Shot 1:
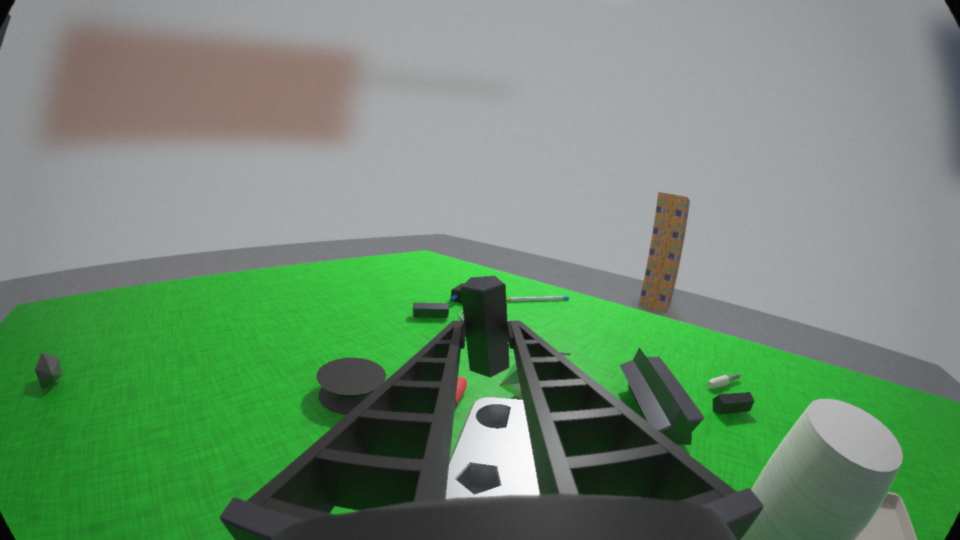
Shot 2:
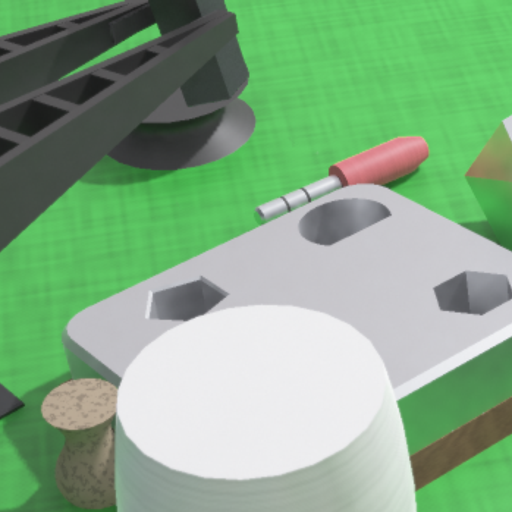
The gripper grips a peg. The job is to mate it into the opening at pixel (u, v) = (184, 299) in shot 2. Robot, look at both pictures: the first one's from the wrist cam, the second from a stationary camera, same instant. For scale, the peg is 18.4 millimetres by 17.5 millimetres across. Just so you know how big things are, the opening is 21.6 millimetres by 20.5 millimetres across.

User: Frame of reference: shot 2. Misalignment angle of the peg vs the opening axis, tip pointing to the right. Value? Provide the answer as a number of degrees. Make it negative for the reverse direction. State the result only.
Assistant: 7.9
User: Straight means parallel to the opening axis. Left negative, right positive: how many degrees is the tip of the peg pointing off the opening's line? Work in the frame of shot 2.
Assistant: 7.9°
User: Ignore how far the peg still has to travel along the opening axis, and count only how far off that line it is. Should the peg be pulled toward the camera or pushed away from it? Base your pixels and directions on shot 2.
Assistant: pulled
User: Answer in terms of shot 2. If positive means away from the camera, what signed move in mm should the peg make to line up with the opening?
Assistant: -9 mm
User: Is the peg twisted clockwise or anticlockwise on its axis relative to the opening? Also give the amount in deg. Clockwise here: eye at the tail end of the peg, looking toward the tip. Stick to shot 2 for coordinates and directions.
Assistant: Anticlockwise, 11.6 deg
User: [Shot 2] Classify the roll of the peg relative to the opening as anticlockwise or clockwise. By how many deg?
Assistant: Anticlockwise, 11.6 deg
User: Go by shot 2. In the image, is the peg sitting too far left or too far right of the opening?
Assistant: Right
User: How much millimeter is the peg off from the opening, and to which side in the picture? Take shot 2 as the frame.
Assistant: 19 mm to the right
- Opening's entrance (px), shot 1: [479, 477]
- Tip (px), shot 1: [489, 366]
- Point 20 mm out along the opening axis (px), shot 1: [479, 448]
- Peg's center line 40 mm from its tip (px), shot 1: [483, 286]
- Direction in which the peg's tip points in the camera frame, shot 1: [0.08, 0.95, 0.32]
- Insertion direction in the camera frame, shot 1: [0.00, 0.98, 0.21]
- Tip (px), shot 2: [214, 89]
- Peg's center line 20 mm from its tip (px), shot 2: [188, 17]
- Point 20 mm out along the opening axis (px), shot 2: [169, 234]
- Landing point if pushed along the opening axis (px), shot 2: [249, 269]
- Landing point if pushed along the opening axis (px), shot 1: [488, 450]
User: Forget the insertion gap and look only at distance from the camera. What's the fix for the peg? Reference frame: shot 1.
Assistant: Move it toward the camera.
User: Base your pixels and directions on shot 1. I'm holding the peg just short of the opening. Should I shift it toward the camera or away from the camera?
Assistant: I should shift it toward the camera.
